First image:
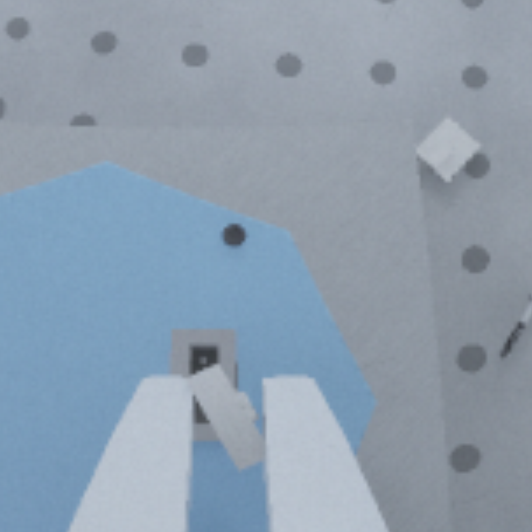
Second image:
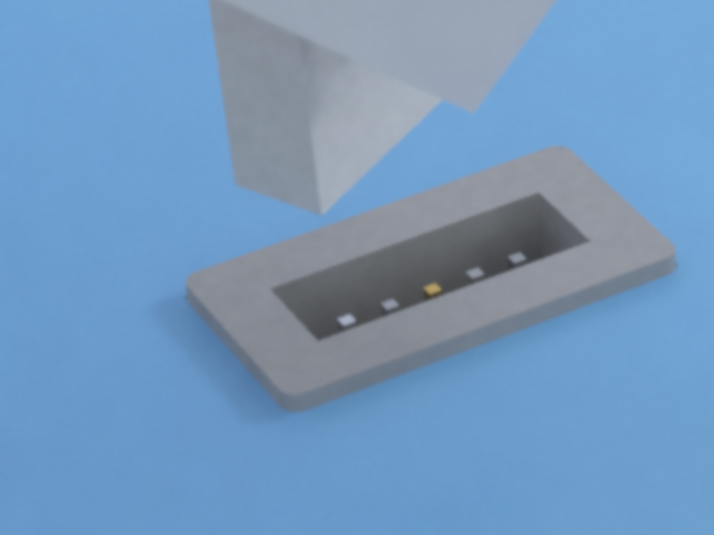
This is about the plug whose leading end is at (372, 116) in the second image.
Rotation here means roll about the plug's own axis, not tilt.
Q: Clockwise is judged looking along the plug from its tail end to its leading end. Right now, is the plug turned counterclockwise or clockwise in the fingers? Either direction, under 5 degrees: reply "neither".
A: counterclockwise
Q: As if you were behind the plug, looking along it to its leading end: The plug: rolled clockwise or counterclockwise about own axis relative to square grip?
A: counterclockwise
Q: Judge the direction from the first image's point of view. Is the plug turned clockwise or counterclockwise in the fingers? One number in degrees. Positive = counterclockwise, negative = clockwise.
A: 28
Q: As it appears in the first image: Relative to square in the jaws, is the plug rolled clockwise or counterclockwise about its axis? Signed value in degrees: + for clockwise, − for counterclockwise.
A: -28
